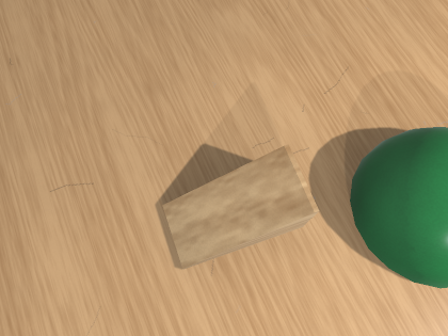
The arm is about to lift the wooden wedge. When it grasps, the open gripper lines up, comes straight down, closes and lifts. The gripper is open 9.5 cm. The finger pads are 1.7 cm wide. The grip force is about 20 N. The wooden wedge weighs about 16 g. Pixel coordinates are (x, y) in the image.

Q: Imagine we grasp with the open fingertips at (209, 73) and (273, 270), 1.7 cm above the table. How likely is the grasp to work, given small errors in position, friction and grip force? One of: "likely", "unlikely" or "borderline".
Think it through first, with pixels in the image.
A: Way in: clear.
The fingers overlap it by 0.7 cm from their tips.
Width at the pads: 2.9 cm
Once gripped, the pads press on it head-on.
Weight: about 16 g
Center of mass: (250, 205), 0.1 cm horizontally from the middle of where it's gripped
The pads can hold that.
Answer: likely
